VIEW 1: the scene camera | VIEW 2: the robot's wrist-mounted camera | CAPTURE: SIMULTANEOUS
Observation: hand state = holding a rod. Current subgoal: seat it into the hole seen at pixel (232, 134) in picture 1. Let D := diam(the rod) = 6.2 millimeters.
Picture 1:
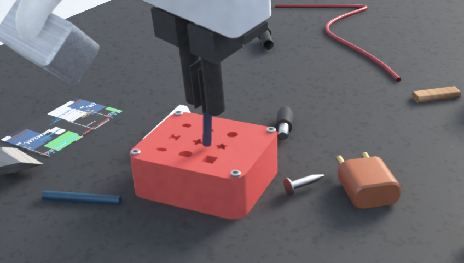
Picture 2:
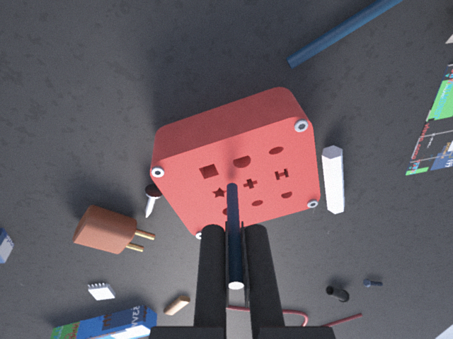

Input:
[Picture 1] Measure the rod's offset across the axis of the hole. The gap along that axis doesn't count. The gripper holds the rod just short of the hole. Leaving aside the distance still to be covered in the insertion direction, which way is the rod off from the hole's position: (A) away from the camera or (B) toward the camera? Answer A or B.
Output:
B
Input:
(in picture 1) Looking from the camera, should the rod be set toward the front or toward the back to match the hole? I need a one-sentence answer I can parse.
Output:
It should be set toward the back.
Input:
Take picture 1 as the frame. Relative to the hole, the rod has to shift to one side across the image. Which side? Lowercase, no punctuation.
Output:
right
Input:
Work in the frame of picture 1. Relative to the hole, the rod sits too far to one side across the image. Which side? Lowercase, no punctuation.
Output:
left
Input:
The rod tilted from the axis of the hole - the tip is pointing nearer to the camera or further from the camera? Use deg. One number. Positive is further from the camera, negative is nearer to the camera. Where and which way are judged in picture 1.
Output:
4.1
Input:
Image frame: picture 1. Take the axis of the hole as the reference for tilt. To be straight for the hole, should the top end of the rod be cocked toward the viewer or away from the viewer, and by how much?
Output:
Away from the viewer, 4.1°
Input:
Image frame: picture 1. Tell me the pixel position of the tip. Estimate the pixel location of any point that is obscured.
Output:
(207, 144)
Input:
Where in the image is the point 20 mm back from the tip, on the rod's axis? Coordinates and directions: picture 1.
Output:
(207, 119)
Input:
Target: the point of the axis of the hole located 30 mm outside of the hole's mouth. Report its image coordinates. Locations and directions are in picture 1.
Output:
(230, 95)
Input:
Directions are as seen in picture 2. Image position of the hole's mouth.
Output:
(228, 211)
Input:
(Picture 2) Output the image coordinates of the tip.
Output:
(232, 186)
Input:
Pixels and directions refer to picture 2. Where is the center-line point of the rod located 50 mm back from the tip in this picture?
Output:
(235, 273)
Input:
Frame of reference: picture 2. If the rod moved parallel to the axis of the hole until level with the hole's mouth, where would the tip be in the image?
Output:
(231, 183)
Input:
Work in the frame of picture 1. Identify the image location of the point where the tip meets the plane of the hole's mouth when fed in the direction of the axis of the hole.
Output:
(207, 147)
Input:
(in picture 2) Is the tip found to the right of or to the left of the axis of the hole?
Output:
Right
